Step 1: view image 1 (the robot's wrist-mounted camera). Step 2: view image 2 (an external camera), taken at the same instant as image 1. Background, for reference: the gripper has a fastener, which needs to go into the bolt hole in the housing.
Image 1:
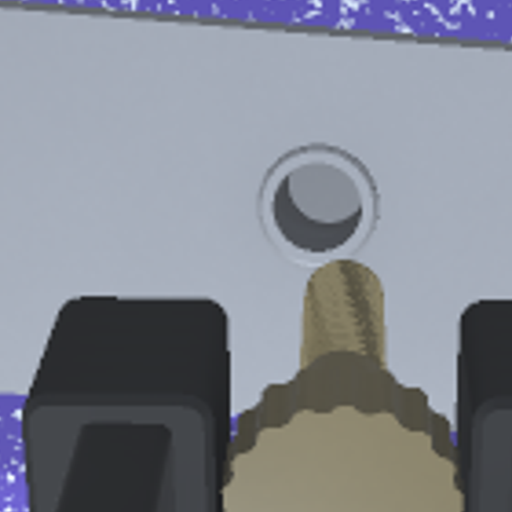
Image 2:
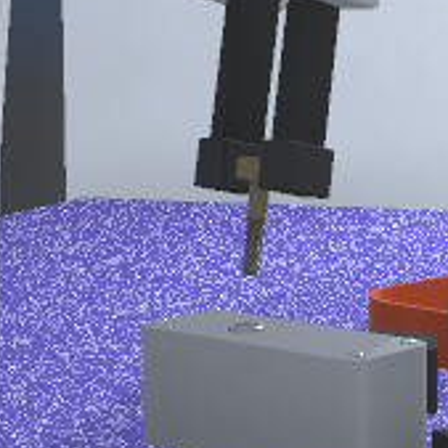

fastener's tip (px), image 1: (343, 294)
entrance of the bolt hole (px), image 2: (245, 325)
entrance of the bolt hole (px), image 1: (317, 207)
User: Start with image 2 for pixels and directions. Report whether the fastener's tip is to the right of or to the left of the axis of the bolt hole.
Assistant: right
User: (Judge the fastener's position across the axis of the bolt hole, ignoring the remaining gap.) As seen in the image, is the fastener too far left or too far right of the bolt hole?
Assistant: Too far right
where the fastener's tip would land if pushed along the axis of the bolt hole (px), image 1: (349, 268)
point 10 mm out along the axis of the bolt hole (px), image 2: (245, 290)
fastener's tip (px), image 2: (249, 275)
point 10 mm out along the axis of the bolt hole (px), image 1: (310, 223)
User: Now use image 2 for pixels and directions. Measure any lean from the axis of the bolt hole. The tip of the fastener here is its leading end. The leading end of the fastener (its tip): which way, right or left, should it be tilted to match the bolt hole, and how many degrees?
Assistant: Right, 7°
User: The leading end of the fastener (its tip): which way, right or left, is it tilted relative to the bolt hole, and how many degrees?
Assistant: Left, 7°
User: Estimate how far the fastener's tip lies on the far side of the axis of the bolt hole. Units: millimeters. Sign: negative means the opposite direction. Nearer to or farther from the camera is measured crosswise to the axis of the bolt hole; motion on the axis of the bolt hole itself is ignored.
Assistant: 5
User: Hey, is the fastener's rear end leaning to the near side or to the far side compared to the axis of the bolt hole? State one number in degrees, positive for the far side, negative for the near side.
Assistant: 11
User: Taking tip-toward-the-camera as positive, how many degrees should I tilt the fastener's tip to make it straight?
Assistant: -11 degrees
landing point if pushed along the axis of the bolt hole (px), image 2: (250, 321)
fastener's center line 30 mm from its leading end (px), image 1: (342, 489)
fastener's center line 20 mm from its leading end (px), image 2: (257, 205)
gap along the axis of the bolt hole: 13 mm
